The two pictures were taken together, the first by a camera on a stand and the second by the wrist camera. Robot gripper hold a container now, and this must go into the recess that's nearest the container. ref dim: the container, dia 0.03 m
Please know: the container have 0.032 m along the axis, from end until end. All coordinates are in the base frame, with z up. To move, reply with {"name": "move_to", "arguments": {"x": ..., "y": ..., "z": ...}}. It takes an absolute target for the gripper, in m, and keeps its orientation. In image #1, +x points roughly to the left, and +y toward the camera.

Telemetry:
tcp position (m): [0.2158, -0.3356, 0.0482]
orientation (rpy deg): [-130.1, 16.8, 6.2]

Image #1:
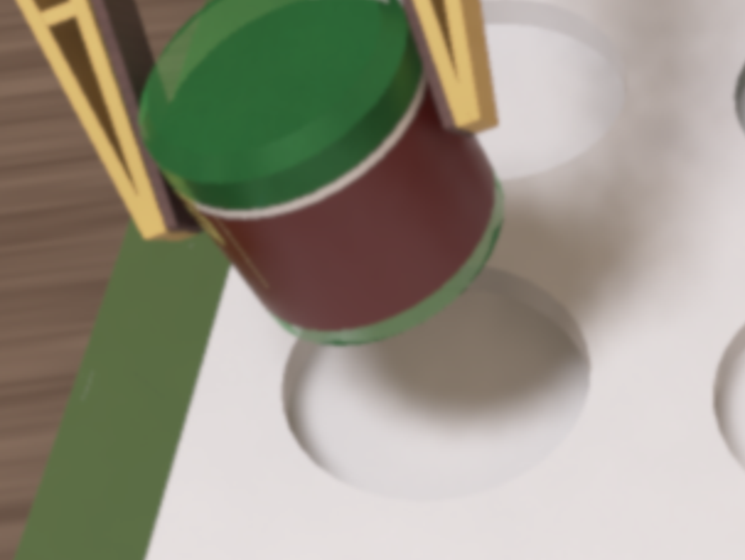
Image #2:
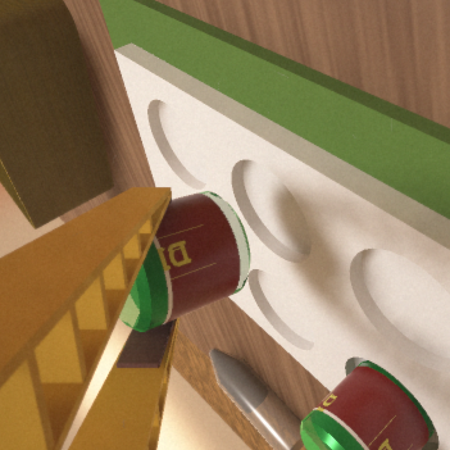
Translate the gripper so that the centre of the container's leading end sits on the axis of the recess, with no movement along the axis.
{"name": "move_to", "arguments": {"x": 0.2121, "y": -0.3326, "z": 0.0482}}
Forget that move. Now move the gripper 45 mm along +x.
{"name": "move_to", "arguments": {"x": 0.2608, "y": -0.3356, "z": 0.0482}}
